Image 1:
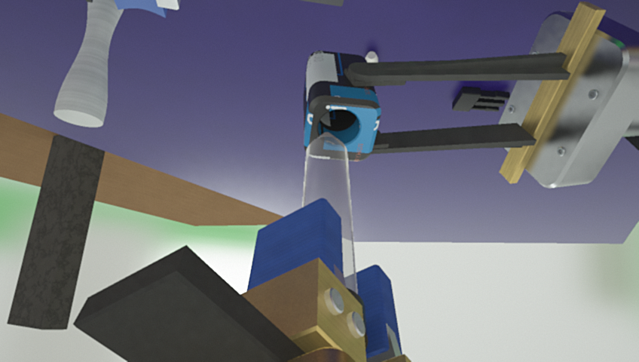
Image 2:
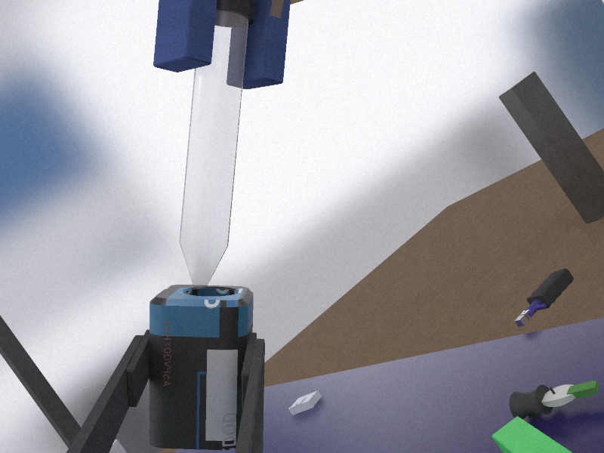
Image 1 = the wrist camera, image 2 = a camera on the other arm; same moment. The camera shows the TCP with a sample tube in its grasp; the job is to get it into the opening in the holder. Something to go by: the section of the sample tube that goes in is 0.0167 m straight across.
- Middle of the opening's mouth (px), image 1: [339, 128]
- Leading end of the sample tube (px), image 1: [326, 136]
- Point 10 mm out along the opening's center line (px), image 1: [340, 141]
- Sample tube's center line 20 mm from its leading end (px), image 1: [326, 161]
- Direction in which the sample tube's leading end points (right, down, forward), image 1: [0.00, -0.57, 0.82]
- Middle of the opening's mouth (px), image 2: [210, 291]
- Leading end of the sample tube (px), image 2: [199, 287]
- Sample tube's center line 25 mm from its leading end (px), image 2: [206, 214]
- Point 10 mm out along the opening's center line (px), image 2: [211, 261]
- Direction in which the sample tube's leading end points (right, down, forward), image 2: [-0.09, 1.00, 0.01]
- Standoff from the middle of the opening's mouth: 0.03 cm
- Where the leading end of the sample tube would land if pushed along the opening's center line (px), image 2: [199, 288]
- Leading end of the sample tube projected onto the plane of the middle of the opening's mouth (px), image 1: [326, 136]
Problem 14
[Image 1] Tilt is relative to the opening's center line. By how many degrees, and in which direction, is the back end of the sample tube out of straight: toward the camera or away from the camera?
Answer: 4°, toward the camera
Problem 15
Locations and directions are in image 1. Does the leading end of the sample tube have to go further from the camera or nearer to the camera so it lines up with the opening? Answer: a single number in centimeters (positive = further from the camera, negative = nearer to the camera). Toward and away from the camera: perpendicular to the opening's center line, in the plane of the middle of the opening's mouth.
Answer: -0.33
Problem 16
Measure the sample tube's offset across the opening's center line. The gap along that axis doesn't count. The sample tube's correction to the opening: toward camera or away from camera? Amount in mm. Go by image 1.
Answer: Toward camera, 3.3 mm.
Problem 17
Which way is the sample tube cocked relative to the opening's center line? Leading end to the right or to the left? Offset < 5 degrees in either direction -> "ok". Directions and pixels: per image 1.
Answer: ok
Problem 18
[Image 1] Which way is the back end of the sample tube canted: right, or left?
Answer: It's canted left.
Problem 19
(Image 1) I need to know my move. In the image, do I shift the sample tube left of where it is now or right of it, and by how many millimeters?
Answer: Right of it, 5.6 mm
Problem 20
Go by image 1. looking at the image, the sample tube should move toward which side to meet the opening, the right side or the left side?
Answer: the right side
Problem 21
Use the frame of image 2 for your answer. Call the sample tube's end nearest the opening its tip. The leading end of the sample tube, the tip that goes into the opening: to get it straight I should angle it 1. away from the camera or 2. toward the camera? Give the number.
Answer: 1
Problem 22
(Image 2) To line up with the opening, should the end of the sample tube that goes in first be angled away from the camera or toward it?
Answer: away
